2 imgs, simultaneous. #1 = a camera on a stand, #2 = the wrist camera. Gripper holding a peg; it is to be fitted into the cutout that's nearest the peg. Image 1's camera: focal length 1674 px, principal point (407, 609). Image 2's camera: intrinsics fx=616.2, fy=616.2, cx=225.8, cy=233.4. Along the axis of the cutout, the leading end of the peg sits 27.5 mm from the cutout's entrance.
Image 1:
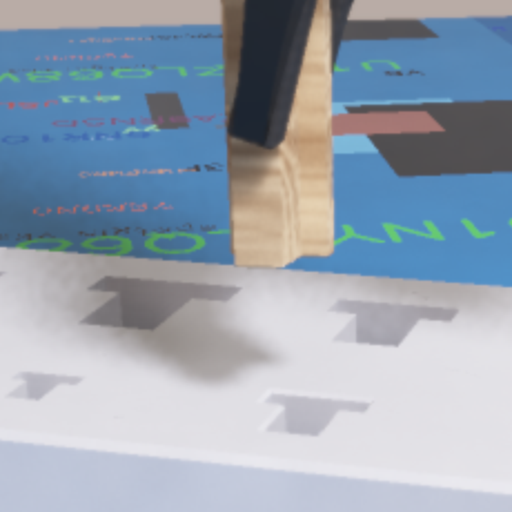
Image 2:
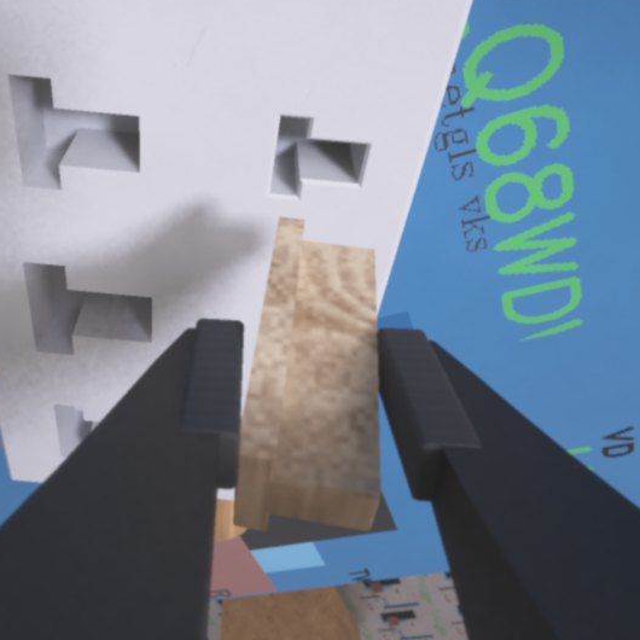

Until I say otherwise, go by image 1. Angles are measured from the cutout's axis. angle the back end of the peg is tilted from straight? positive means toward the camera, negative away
-7°
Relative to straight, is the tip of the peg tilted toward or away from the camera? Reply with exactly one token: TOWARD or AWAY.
TOWARD
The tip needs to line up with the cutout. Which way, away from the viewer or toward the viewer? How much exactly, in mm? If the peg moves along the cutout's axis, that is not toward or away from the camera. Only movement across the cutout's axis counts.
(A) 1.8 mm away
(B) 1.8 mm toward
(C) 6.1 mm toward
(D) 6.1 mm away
B
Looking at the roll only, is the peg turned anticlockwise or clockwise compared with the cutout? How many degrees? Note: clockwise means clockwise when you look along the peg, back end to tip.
3° anticlockwise
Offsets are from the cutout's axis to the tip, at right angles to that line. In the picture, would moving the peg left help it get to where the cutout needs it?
No
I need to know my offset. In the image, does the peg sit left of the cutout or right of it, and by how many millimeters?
Left of it, 4.9 mm
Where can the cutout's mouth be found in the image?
(305, 412)
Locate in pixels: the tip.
(272, 260)
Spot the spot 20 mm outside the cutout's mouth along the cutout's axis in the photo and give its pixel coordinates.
(302, 304)
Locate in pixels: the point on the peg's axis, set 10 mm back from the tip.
(270, 201)
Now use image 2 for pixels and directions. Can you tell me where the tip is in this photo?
(323, 259)
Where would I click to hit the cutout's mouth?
(318, 161)
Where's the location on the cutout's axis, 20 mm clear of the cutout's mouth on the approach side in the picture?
(325, 213)
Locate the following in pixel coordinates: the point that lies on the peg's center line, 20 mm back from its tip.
(317, 338)
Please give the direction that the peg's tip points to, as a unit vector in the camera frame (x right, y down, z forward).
[0.17, -0.60, 0.78]
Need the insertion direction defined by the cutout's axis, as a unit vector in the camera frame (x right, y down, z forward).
[0.05, -0.59, 0.81]
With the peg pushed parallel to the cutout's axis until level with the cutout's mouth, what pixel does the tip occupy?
(314, 182)
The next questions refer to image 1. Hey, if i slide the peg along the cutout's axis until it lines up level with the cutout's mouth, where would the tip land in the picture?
(278, 409)
